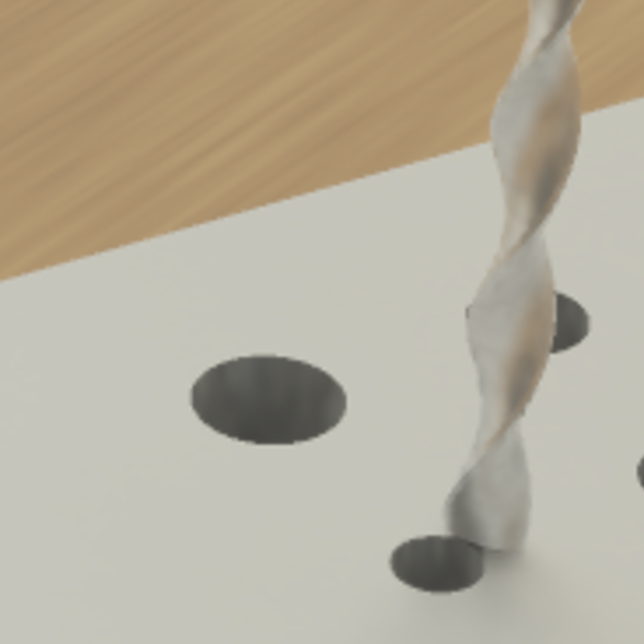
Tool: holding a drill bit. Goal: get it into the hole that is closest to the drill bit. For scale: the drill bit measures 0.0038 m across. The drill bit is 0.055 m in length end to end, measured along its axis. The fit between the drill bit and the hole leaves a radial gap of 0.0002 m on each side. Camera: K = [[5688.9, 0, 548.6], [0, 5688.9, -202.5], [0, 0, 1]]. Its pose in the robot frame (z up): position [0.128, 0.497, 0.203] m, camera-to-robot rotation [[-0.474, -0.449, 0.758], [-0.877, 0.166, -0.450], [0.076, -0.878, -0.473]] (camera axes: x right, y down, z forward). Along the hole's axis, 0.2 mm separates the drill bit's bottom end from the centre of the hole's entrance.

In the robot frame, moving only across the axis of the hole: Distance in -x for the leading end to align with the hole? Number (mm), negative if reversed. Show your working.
Move right ≈ -1.9 mm, along [-0.51, -0.86, 0.00]
Move away from the camera ≈ -2.1 mm, along [0.86, -0.51, 0.00]
x: -1.9 × -0.51 + -2.1 × 0.86 = -0.8 mm
=> 0.8

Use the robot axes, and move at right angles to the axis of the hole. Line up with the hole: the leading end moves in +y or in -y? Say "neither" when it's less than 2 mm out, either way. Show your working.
Move right ≈ -1.9 mm, along [-0.51, -0.86, 0.00]
Move away from the camera ≈ -2.1 mm, along [0.86, -0.51, 0.00]
y: -1.9 × -0.86 + -2.1 × -0.51 = 2.7 mm
=> +y

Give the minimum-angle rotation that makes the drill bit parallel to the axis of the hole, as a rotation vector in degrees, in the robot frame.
[-3, -2, 0]

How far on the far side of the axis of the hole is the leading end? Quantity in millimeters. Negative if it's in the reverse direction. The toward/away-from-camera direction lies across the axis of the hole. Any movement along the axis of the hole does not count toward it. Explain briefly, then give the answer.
Leading end at (483,535), hole at (437,564)
Gap along the axis ≈ 0.2 mm
Pushed straight in, it lands at (483,539)
Its miss has a component of 28.8 px away from the camera
Scale that way ≈ 13.84 px/mm
Offset = 28.8 / 13.84 = 2.1 mm
=> 2.1

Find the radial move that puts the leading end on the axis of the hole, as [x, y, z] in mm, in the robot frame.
[-0.8, 2.7, 0.0]

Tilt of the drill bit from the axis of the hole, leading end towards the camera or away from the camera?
towards

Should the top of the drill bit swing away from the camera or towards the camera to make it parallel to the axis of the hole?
towards
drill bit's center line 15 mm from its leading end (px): (522,230)
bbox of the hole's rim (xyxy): [389, 535, 485, 592]
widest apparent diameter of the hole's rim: 96 px
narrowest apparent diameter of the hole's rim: 57 px
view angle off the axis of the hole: 54 degrees
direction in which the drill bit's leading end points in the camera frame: [-0.11, 0.90, 0.42]
